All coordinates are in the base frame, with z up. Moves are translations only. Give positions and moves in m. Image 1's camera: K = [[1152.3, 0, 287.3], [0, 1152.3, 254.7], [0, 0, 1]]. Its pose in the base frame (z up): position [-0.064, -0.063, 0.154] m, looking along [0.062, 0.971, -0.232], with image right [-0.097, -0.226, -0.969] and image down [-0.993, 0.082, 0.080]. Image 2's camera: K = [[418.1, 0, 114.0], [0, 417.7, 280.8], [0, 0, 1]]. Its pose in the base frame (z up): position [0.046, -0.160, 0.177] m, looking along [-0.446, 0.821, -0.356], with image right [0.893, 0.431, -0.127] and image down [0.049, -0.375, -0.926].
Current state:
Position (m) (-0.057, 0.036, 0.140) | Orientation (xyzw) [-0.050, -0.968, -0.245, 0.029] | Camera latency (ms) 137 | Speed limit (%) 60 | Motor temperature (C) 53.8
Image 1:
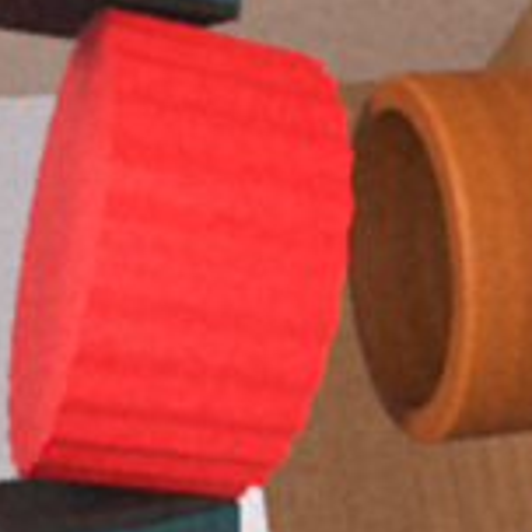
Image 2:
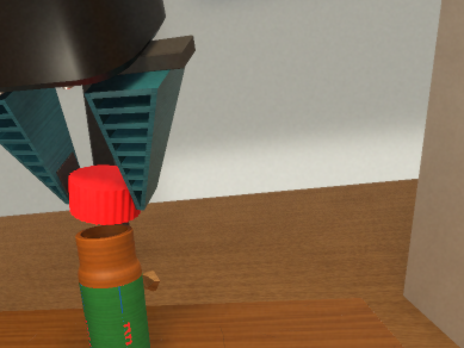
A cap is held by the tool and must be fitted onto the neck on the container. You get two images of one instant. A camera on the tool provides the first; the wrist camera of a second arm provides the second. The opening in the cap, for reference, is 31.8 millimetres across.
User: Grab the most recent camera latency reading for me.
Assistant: 137 ms

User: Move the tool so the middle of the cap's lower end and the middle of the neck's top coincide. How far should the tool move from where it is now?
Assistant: (0.000, -0.004, -0.011)
